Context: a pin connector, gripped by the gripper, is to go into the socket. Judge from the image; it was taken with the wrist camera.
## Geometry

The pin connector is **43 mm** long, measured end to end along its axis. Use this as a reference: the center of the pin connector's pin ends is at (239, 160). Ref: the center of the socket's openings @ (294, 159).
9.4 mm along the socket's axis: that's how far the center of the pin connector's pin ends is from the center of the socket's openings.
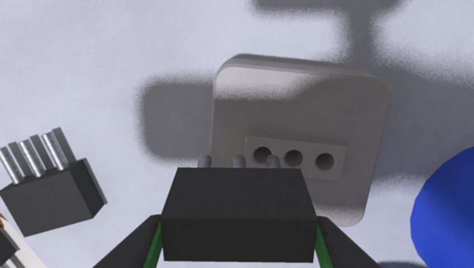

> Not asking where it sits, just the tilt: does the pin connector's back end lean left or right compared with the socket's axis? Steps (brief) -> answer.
Tip at (239, 160)
30 mm back along its center line: (238, 209)
If it were straight, that would be at (234, 202)
The difference has a component of 3.1 px right
At about 3.63 px/mm, that's 3.1 / 3.63 = 0.9 mm
Its back end leans asin(0.9 / 30) = 2° that way, so its tip points left
So: right
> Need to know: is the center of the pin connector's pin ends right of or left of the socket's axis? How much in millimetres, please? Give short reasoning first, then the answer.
Tip at (239, 160), socket at (294, 159)
Gap along the axis ≈ 9.4 mm
Pushed straight in, it lands at (240, 150)
Its miss has a component of 52.9 px left
Scale that way ≈ 2.62 px/mm
Offset = 52.9 / 2.62 = 20.2 mm
So: 20.2 mm left
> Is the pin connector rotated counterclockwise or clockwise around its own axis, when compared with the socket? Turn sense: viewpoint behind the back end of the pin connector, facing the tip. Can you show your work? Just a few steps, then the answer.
Across its tip, its midline runs from (199, 159) to (278, 160)
Matched to the socket, that would run from (199, 156) to (278, 163)
So it's rolled about 5° counterclockwise
So: counterclockwise
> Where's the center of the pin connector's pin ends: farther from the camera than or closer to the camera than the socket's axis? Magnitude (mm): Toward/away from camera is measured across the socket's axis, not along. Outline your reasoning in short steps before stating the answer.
Tip at (239, 160), socket at (294, 159)
Gap along the axis ≈ 9.4 mm
Pushed straight in, it lands at (240, 150)
Its miss has a component of 13.3 px closer to the camera
Scale that way ≈ 2.44 px/mm
Offset = 13.3 / 2.44 = 5.5 mm
So: 5.5 mm closer
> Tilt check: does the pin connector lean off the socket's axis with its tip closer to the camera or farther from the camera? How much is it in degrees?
5 deg closer
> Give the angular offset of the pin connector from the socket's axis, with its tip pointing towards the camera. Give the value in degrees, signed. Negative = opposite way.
5
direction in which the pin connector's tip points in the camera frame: [0.01, -0.37, 0.93]
